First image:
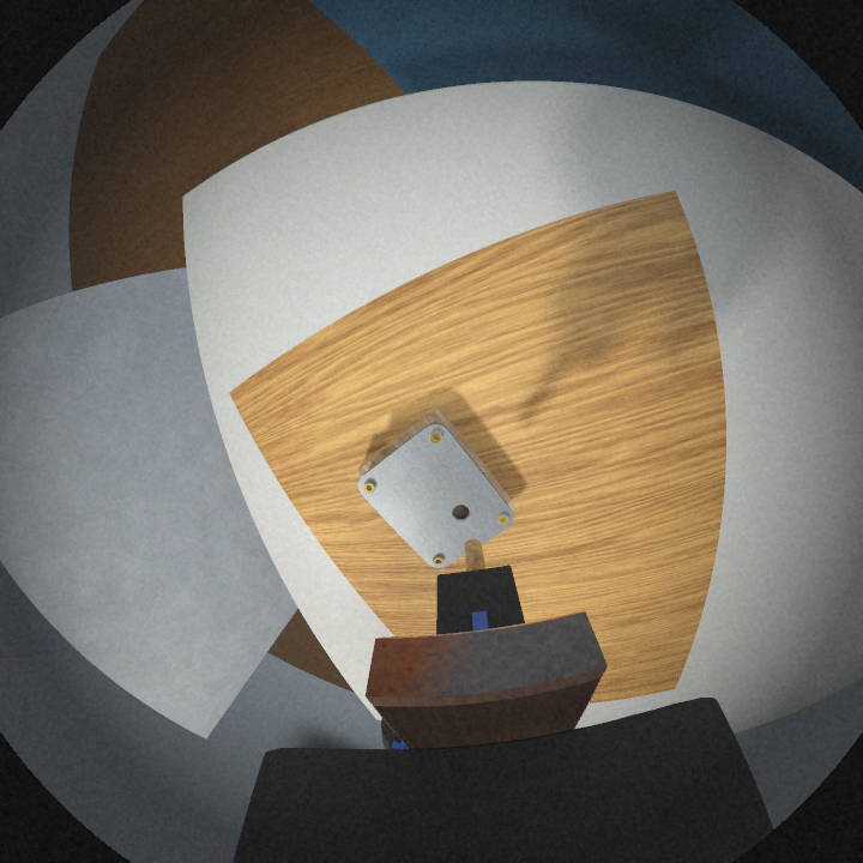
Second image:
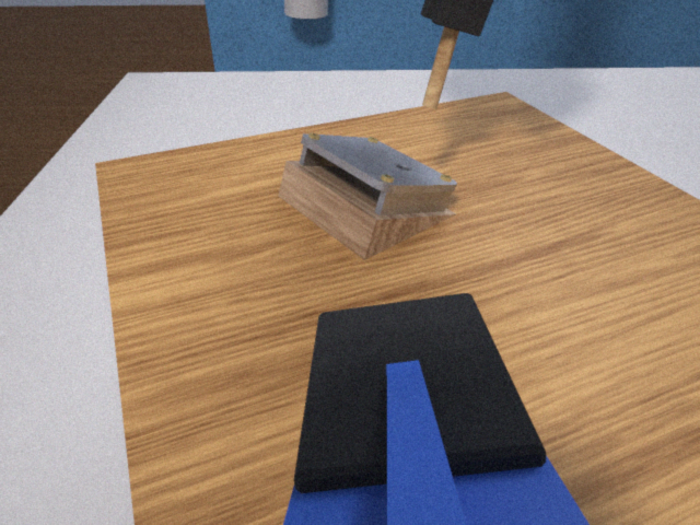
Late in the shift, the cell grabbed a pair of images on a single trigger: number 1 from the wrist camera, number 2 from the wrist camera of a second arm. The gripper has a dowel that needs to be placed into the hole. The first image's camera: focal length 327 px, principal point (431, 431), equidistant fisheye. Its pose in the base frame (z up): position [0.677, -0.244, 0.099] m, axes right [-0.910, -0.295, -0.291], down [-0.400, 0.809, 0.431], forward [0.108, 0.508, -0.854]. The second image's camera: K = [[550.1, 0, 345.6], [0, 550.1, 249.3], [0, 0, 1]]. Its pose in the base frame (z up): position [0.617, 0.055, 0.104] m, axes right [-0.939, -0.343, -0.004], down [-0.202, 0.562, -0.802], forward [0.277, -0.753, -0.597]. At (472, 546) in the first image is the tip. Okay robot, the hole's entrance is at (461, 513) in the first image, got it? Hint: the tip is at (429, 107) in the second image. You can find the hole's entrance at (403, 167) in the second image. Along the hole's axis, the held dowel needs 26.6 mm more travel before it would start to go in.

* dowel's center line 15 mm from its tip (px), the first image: (475, 568)
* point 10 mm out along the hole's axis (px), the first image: (462, 524)
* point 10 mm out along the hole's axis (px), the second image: (410, 144)
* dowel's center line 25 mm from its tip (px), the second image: (447, 43)
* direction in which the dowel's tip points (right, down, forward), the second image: [-0.24, 0.92, 0.32]
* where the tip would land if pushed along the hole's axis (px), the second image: (409, 168)
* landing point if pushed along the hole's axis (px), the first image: (468, 512)

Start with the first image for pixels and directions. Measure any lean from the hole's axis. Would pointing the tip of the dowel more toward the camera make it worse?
No

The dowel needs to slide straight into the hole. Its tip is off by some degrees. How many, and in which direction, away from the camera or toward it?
5 degrees, away from the camera.

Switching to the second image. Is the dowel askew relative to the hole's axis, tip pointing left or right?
right
